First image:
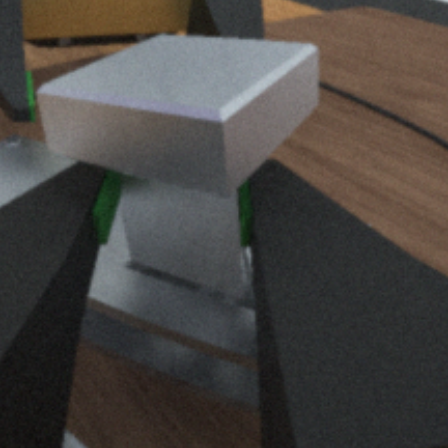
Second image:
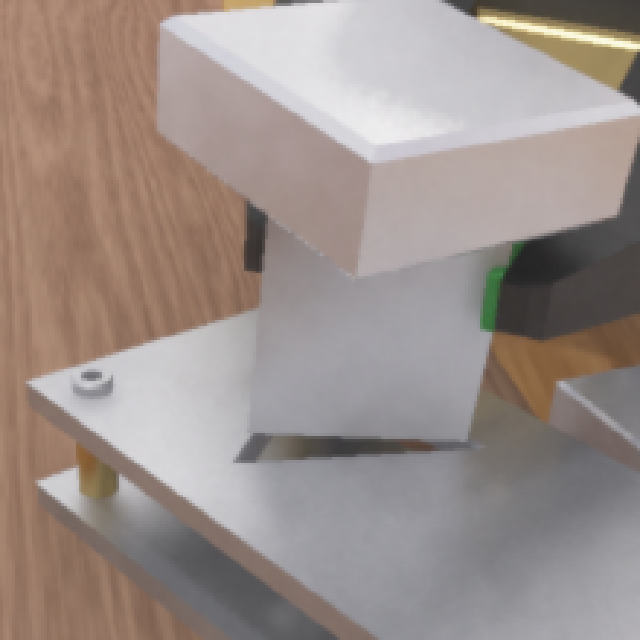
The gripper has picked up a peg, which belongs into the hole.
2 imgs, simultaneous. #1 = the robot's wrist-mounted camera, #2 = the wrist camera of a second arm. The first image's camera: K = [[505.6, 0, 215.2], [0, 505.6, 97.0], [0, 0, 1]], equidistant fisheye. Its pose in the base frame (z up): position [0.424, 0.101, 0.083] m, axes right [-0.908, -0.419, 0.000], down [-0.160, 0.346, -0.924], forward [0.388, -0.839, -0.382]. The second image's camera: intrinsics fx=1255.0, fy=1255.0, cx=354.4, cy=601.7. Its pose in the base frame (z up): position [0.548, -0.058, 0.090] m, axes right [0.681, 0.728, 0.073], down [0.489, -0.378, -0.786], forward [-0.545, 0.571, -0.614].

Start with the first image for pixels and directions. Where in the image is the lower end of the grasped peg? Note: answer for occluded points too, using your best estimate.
(204, 257)
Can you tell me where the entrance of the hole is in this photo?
(205, 262)
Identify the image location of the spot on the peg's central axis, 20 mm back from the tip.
(193, 166)
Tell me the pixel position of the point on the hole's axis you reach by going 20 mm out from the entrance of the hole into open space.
(204, 175)
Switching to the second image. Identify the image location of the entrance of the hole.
(345, 417)
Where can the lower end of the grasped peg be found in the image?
(350, 401)
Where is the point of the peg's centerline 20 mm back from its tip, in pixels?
(375, 241)
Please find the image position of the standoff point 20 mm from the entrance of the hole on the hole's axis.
(358, 253)
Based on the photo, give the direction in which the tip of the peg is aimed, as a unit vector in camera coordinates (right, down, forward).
[-0.13, 0.74, 0.66]
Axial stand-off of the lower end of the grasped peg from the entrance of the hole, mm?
2 mm
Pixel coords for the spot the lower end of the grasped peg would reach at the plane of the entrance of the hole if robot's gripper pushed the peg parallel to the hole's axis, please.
(349, 415)
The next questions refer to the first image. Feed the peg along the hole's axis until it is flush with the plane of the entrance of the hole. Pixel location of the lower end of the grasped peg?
(204, 264)
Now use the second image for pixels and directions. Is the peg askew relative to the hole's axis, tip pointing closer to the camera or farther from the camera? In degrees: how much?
4° farther
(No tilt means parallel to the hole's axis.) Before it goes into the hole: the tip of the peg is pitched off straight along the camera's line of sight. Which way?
Away from the lens
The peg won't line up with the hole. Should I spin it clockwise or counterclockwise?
Spin it 5° counterclockwise.
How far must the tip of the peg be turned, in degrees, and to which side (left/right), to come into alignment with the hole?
4 degrees, right
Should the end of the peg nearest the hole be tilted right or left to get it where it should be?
right
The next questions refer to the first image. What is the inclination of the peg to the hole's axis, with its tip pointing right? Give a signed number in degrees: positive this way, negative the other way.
+4
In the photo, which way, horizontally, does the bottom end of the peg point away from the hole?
Right
